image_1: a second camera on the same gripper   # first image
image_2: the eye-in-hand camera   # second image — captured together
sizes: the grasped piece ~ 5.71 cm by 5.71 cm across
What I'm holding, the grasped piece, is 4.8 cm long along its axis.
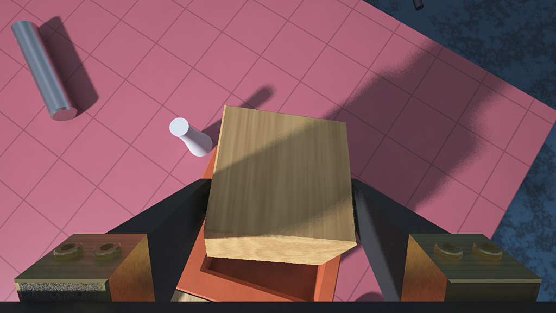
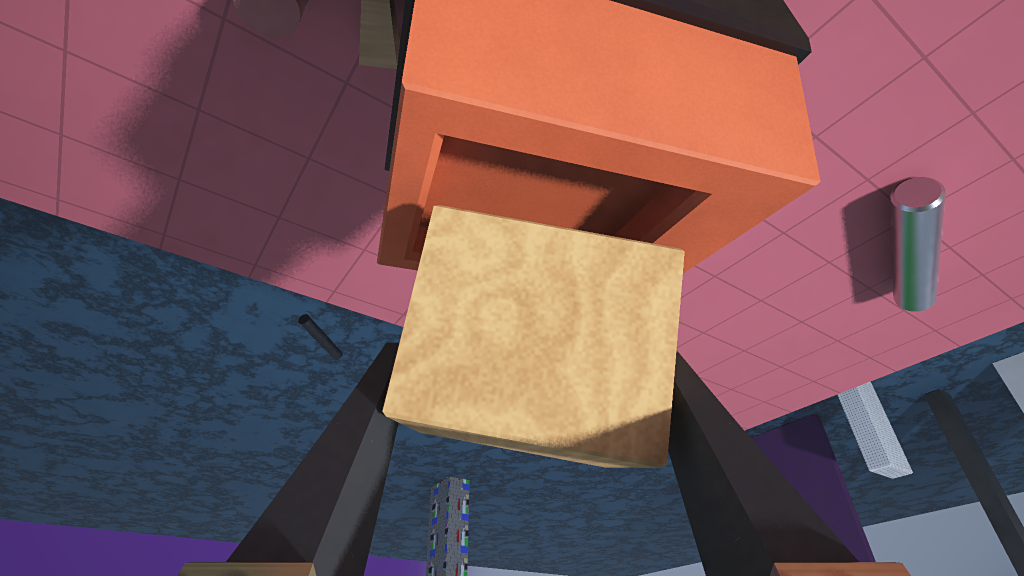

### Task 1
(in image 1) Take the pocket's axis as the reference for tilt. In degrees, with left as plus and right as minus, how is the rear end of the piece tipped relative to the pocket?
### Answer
-7°

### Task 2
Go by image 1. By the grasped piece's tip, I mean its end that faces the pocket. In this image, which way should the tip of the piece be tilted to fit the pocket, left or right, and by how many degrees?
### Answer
Right, 7 degrees

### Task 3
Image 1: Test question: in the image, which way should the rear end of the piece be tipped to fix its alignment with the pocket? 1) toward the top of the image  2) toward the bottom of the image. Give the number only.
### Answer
2

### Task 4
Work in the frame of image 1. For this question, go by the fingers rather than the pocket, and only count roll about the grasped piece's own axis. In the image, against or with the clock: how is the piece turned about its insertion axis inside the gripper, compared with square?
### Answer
with the clock

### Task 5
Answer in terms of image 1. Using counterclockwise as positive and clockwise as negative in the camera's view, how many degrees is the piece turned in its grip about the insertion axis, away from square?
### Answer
-2°

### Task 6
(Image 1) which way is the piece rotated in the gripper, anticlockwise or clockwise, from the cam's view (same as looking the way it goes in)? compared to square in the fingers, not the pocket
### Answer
clockwise

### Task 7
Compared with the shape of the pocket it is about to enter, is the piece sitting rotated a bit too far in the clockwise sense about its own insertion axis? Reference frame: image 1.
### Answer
No

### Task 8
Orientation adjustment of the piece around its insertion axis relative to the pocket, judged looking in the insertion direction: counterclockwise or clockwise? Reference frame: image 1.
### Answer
clockwise

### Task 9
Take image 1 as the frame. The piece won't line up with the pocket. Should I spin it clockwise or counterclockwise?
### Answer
Spin it 13° clockwise.

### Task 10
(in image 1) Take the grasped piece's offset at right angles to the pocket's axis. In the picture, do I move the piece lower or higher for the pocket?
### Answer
Move it lower in the picture.

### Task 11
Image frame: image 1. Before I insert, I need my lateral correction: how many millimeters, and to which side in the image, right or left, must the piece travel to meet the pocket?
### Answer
3.6 mm, right

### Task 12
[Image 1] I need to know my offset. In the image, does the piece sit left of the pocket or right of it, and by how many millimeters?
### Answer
Left of it, 3.6 mm
